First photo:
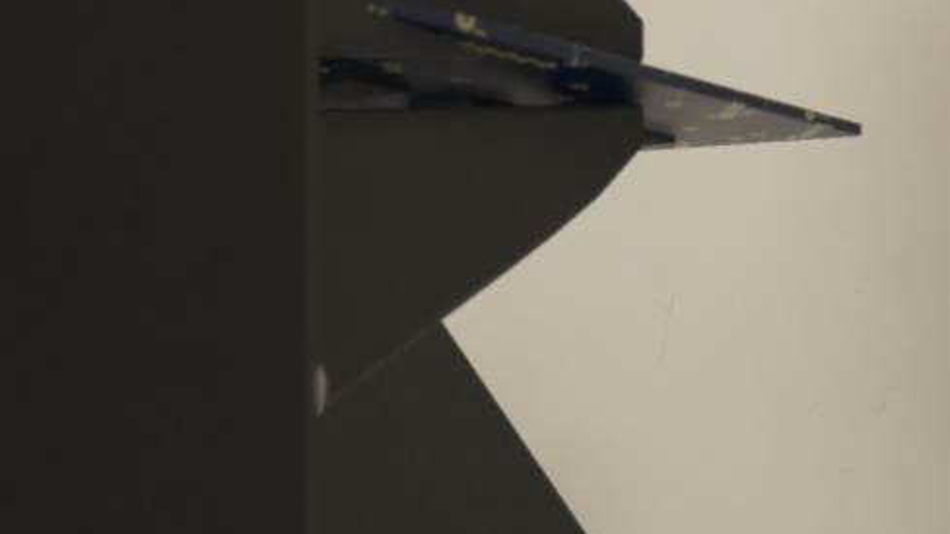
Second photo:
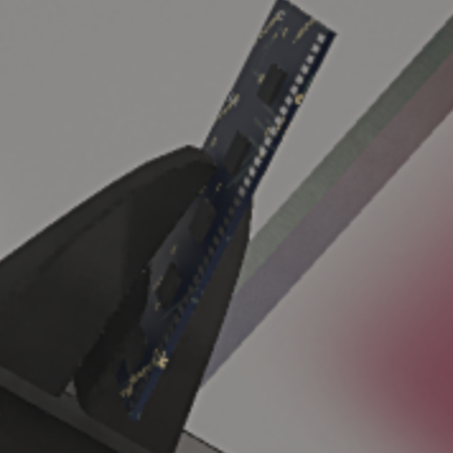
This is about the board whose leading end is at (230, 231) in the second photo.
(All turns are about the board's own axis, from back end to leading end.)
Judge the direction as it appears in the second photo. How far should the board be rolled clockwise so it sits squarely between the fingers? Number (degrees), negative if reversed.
9

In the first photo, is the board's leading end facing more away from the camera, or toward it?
Away

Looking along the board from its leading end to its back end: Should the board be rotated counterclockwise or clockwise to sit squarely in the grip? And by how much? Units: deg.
Clockwise, 9°

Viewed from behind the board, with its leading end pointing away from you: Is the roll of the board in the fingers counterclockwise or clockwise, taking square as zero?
Clockwise

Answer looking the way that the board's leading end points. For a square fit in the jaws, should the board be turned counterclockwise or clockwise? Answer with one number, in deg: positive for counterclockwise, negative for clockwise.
9
